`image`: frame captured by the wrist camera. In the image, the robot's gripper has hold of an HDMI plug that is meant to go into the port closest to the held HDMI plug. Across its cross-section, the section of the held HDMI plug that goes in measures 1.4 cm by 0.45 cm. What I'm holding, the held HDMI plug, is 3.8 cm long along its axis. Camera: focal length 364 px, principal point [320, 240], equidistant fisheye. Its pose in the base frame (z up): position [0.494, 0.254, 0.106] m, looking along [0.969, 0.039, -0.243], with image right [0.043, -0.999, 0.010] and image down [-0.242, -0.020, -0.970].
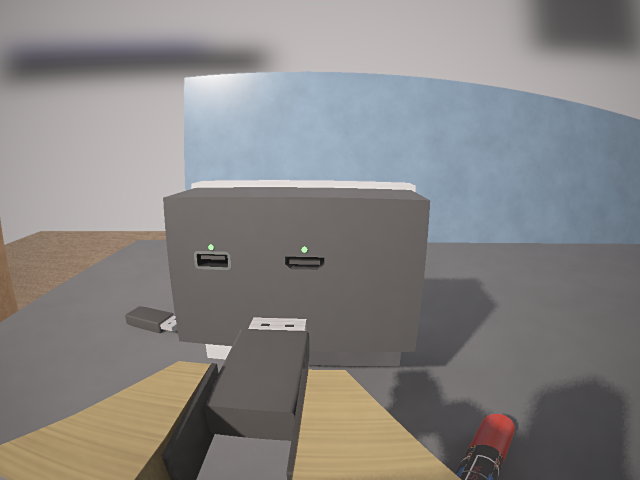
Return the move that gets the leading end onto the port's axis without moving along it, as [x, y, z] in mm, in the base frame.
[0.0, -3.2, 4.9]

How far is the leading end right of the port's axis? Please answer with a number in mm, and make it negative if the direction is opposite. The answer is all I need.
-1.7

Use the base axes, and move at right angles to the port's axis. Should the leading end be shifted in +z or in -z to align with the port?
+z

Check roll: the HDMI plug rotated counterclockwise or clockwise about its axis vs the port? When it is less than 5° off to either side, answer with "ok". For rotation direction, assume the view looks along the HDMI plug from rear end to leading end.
ok

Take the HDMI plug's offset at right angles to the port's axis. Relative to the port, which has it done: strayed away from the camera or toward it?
away

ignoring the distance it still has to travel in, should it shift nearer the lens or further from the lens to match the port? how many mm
nearer the lens, 5.6 mm

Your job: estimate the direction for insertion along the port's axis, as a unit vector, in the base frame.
[1.00, 0.00, 0.00]

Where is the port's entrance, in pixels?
[304, 263]

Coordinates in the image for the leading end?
[280, 325]

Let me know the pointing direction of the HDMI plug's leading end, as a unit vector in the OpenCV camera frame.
[0.04, -0.24, 0.97]

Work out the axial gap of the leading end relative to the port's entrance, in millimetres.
39.2 mm

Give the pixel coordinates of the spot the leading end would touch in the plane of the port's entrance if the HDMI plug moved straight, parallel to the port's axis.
[295, 275]

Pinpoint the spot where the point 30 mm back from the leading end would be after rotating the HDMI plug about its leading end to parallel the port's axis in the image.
[258, 395]

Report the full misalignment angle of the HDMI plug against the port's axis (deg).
0.0°
